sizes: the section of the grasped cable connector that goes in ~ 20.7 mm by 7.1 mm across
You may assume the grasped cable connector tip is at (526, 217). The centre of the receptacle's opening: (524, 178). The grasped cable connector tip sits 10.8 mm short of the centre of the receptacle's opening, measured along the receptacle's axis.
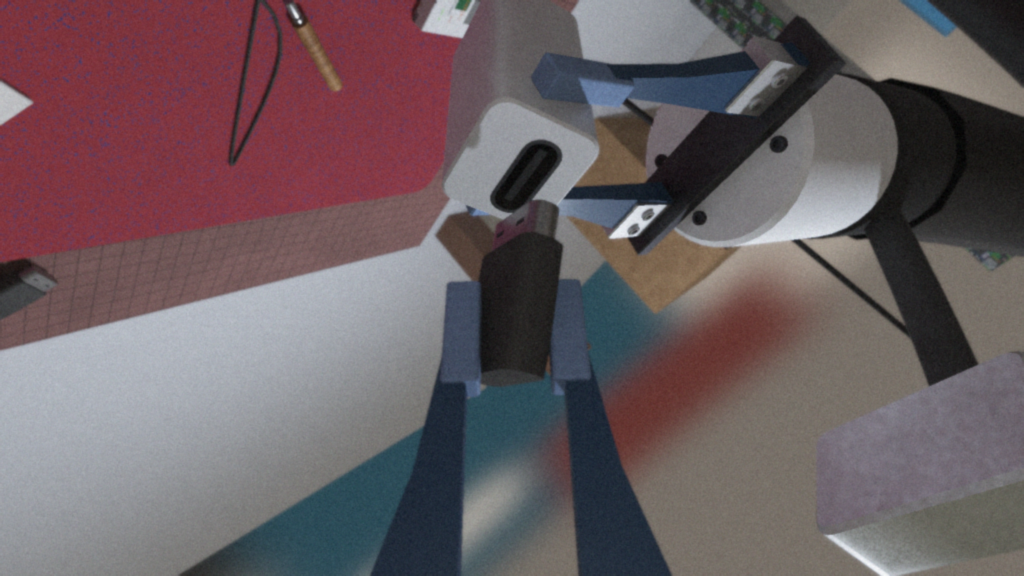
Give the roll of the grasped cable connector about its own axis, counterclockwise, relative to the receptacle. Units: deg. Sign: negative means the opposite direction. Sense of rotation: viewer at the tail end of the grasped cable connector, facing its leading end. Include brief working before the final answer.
Across its leading end, its midline runs from (512, 212) to (539, 223)
Matched to the receptacle, that would run from (512, 212) to (540, 222)
So it's rolled about 1° clockwise
Final answer: -1
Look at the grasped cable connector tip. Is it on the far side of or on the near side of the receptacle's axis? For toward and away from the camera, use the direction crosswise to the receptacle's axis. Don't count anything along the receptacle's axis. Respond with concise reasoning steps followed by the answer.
Leading end at (526, 217), receptacle at (524, 178)
Gap along the axis ≈ 10.8 mm
Pushed straight in, it lands at (525, 184)
Its miss has a component of 6.4 px to the far side
Scale that way ≈ 3.32 px/mm
Offset = 6.4 / 3.32 = 1.9 mm
Final answer: Far side
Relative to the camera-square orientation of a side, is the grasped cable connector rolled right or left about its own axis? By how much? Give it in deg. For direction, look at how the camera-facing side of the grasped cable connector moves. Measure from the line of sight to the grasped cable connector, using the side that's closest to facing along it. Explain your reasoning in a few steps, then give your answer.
Across its leading end, its midline runs from (512, 212) to (539, 223)
Square to the camera, that would run from (510, 215) to (542, 220)
So it's rolled about 26° right
Final answer: 26 degrees right
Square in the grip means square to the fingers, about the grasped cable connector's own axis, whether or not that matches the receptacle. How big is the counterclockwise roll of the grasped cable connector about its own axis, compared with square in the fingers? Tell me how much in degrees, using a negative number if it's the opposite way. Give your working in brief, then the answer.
Across its leading end, its midline runs from (512, 212) to (539, 223)
Square in the fingers, that would run from (510, 215) to (542, 219)
So it's rolled about 29° clockwise
Final answer: -29
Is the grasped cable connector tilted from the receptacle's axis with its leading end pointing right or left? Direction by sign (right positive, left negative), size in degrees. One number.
10
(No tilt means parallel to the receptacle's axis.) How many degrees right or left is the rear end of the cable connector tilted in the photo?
10° left.
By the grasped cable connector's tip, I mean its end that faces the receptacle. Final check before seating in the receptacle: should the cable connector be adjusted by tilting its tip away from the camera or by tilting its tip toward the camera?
It should be adjusted by tilting its tip 19° away from the camera.
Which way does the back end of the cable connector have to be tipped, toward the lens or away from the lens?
Toward the lens
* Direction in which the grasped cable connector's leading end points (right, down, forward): [0.15, -0.94, 0.32]
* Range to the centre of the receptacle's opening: 13.4 cm
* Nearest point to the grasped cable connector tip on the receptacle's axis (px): (526, 211)
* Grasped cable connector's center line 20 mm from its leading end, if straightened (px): (529, 288)
